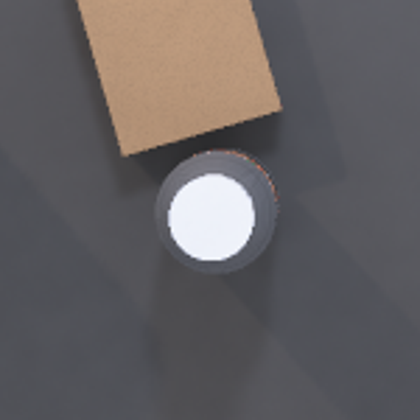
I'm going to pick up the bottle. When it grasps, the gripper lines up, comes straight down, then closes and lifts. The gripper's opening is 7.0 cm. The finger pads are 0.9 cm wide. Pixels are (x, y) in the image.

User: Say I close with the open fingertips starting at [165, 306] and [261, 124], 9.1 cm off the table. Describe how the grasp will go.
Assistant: It's held firmly, and lifts cleanly.
